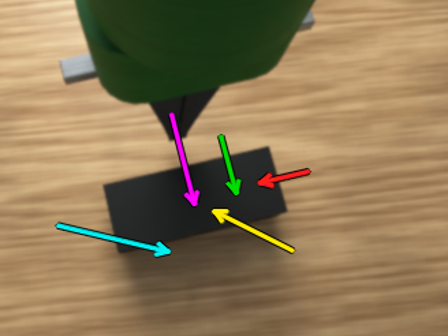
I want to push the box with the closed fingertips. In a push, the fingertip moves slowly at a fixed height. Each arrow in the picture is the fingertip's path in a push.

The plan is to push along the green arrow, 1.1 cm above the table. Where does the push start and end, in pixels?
From (221, 136) to (236, 192)

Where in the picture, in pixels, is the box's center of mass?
(192, 201)

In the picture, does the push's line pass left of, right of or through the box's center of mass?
Right of it

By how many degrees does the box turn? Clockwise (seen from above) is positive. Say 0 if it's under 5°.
23
